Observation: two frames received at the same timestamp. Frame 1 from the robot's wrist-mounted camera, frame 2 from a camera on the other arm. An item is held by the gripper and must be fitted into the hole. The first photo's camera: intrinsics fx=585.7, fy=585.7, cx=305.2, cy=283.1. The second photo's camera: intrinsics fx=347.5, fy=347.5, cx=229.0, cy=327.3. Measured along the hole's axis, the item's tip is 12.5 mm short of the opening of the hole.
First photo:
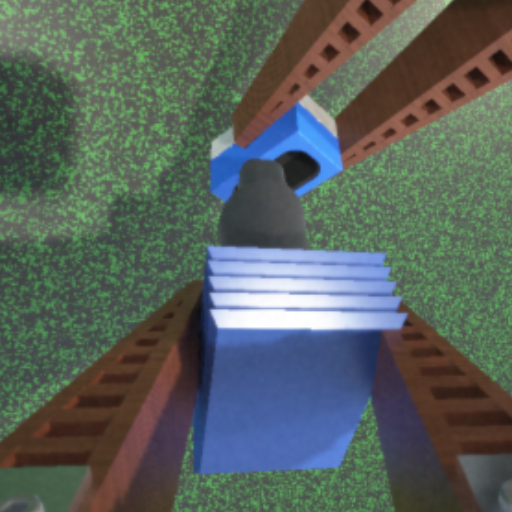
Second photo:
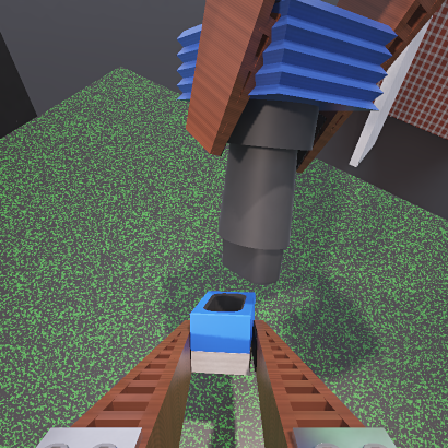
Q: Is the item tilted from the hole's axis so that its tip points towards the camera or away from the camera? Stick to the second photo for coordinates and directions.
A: Away
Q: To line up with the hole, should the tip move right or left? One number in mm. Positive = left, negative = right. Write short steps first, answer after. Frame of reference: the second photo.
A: Tip at (248, 271), hole at (226, 301)
Gap along the axis ≈ 12.5 mm
Pushed straight in, it lands at (248, 302)
Its miss has a component of 21.9 px right
Scale that way ≈ 2.41 px/mm
Offset = 21.9 / 2.41 = 9.1 mm
Answer: 9.1
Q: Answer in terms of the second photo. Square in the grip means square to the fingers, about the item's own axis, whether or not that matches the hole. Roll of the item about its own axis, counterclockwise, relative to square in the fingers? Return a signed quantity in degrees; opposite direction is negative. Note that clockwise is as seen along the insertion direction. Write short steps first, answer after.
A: Across its tip, its midline runs from (236, 273) to (261, 270)
Square in the fingers, that would run from (238, 274) to (259, 269)
So it's rolled about 11° clockwise
Answer: -11
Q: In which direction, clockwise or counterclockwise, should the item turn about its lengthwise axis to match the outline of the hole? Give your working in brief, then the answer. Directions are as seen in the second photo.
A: Across its tip, its midline runs from (236, 273) to (261, 270)
Matched to the hole, that would run from (234, 270) to (263, 273)
So it's rolled about 39° counterclockwise
Answer: Clockwise
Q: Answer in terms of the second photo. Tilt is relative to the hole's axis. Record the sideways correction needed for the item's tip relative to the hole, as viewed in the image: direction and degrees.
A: Right, 4°
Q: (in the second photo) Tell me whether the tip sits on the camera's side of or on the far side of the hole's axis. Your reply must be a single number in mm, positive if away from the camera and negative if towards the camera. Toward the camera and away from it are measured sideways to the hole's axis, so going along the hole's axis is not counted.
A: -0.5
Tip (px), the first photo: (257, 196)
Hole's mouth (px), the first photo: (275, 181)
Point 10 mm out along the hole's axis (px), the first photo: (277, 204)
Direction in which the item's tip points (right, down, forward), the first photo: [-0.15, -0.71, 0.69]
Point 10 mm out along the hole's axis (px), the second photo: (226, 277)
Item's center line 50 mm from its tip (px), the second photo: (264, 128)
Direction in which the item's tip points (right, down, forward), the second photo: [-0.08, 0.87, 0.48]
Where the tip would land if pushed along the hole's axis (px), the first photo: (255, 167)
